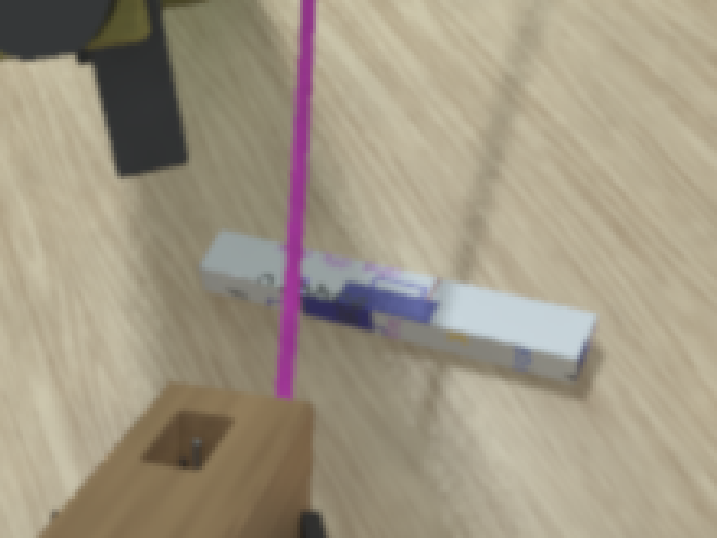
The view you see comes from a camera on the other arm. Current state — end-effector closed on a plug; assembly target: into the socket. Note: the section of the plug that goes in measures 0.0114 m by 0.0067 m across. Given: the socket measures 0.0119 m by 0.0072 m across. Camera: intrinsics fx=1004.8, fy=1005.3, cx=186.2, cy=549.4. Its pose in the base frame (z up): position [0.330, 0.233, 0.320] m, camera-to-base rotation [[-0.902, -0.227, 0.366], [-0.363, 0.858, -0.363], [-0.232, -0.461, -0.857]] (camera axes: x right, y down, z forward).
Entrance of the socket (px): (188,438)
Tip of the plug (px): (151,156)
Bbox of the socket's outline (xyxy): [137, 408, 237, 471]
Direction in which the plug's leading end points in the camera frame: [0.19, 0.80, 0.57]
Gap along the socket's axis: 30.3 mm
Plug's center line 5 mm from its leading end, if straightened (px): (148,99)
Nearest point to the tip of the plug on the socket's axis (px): (175,157)
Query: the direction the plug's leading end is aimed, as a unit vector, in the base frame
[-0.14, 0.41, -0.90]
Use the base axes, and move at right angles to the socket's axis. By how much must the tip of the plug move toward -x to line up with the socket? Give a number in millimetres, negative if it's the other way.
2.2
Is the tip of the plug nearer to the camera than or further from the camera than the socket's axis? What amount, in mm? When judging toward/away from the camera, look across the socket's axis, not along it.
0.6 mm further
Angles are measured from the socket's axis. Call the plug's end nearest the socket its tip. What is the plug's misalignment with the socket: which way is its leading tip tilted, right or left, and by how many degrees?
Right, 8 degrees
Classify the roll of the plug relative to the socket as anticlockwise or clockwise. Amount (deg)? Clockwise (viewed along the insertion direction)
25° anticlockwise
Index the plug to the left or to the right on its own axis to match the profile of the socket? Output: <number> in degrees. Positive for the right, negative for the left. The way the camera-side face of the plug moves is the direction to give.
-25
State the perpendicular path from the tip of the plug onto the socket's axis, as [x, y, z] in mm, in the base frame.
[-2.2, -0.4, -0.2]
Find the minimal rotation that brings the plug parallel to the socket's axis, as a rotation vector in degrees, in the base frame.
[2, -7, -4]
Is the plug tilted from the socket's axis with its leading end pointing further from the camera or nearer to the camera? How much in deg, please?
2° nearer
